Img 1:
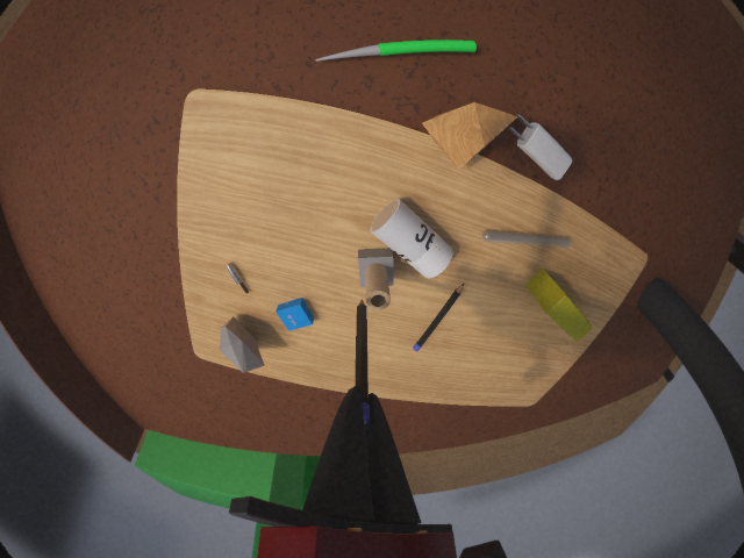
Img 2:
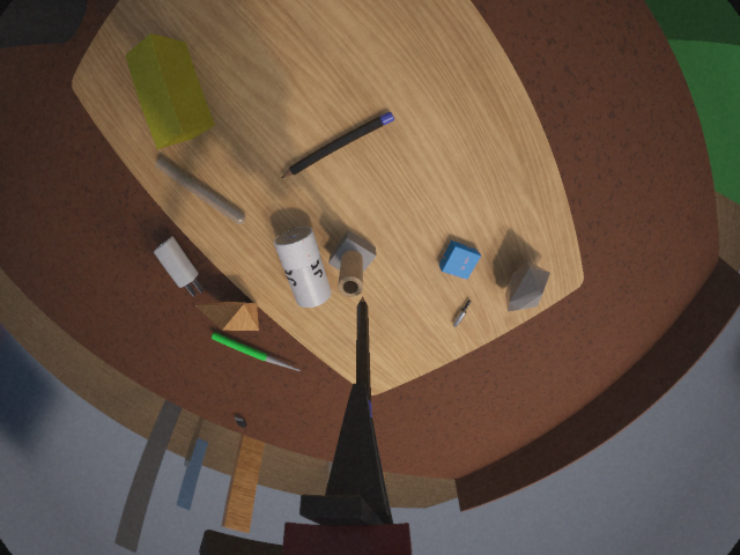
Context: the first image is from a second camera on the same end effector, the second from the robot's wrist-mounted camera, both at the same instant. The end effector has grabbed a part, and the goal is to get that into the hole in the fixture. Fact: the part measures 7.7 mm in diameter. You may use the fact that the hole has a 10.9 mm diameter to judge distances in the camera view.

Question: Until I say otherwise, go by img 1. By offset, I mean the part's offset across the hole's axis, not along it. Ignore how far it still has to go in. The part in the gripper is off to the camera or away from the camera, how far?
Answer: To the camera, 1.8 mm.
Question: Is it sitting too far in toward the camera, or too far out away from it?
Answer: Too far in toward the camera
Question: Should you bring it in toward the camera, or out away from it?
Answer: Out away from it
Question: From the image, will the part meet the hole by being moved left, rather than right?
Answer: No
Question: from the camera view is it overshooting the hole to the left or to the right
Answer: to the left
